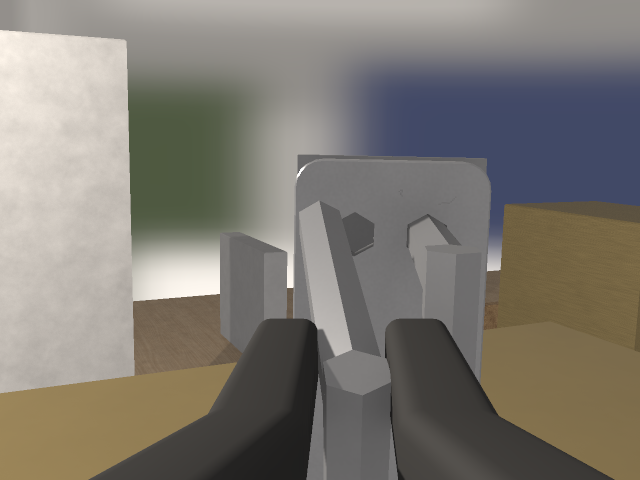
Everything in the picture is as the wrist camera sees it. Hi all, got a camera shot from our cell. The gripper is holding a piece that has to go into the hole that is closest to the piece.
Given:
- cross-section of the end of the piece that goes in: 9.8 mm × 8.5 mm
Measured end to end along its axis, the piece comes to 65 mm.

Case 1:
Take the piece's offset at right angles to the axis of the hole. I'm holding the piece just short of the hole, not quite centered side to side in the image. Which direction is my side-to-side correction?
Rightward.
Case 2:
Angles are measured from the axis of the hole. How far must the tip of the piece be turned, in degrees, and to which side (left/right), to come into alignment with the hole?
8.9 degrees, right
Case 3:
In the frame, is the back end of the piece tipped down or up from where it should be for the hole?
down
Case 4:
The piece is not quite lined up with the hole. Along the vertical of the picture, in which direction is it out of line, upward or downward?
Upward
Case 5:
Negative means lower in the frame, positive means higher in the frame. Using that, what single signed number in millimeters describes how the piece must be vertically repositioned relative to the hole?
-4.9 mm
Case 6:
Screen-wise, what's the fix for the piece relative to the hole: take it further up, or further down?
Take it further down on the screen.
